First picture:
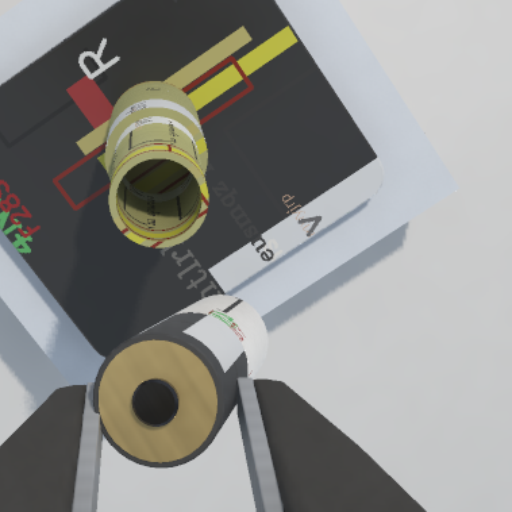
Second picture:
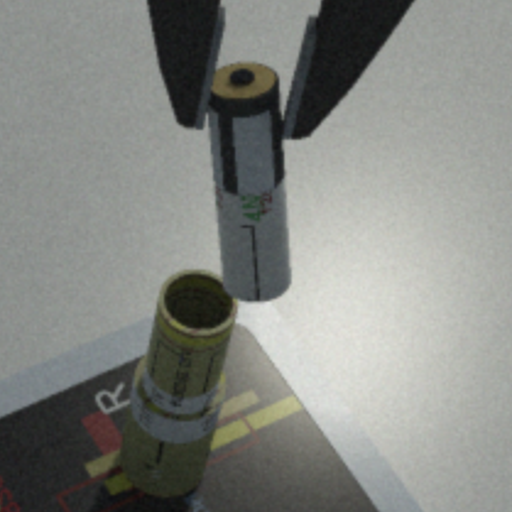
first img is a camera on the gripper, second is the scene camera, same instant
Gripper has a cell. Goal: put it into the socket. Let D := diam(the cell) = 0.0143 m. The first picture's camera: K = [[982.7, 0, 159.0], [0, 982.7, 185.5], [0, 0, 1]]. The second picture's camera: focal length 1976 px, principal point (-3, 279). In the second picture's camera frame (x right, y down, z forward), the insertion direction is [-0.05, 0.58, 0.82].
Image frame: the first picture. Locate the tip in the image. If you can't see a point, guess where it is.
(222, 340)
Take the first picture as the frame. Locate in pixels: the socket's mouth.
(158, 200)
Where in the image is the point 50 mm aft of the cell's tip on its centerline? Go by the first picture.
(157, 401)
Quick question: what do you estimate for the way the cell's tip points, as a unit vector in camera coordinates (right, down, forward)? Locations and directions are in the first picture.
[0.20, 0.03, 0.98]
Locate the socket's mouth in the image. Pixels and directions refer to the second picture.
(198, 301)
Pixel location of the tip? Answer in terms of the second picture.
(257, 282)
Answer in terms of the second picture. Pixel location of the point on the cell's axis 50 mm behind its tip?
(241, 80)
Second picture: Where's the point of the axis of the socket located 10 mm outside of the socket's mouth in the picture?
(204, 275)
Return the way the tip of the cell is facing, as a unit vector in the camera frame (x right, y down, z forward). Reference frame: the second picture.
[0.14, 0.79, 0.60]
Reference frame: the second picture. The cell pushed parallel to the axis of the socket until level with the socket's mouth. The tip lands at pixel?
(236, 359)
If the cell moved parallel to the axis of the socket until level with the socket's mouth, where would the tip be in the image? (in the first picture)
(209, 275)
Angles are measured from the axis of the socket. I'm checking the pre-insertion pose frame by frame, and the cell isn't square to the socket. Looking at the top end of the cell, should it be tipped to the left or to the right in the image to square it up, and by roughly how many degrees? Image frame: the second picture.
To the right, about 15°
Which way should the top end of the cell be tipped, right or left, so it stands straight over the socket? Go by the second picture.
It should be tipped right.
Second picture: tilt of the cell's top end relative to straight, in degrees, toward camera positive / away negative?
-14°
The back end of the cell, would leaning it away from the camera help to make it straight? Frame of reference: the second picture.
No
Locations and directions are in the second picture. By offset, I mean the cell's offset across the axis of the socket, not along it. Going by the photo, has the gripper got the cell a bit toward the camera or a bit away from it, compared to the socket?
A bit toward the camera, 13.0 mm.
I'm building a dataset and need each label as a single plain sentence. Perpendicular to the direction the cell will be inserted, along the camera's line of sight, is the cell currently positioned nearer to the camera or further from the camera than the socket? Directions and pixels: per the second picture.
It is positioned nearer to the camera.
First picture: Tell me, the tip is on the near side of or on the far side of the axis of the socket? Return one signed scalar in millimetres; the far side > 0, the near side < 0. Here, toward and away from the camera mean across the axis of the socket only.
+15.6
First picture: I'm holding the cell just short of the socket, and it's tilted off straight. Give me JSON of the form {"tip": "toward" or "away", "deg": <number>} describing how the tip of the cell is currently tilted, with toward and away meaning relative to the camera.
{"tip": "away", "deg": 18}
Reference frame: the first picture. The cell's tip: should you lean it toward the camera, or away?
toward
